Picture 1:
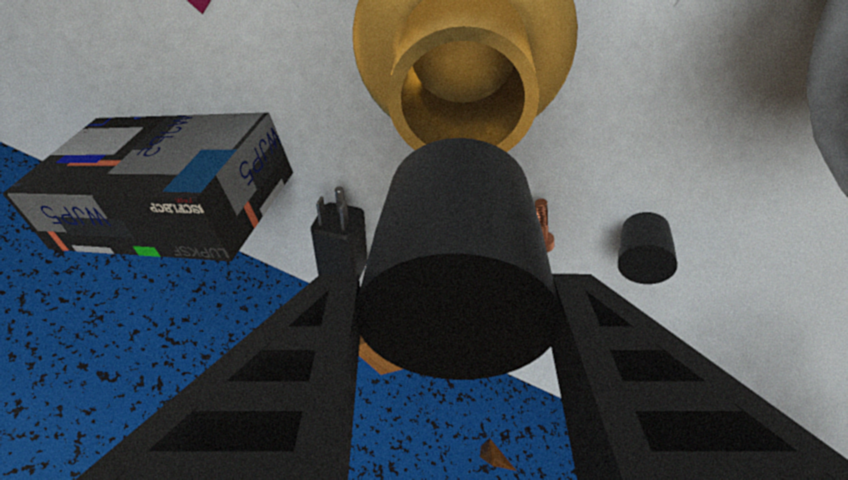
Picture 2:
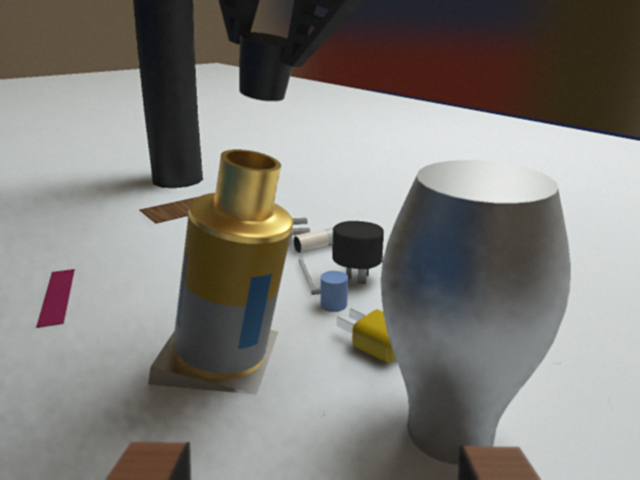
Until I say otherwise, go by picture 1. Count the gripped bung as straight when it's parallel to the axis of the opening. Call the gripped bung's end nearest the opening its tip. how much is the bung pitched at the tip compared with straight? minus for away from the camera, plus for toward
+5°
